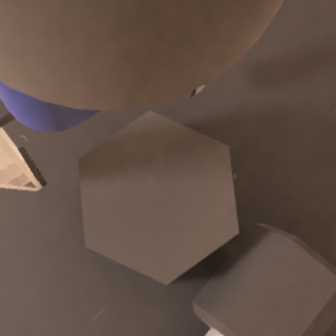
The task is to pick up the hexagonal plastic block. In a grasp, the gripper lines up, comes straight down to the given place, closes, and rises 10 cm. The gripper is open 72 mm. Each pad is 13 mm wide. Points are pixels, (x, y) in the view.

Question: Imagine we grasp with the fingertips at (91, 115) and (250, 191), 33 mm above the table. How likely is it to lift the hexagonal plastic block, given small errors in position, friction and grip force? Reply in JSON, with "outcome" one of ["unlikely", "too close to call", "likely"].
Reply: {"outcome": "too close to call"}
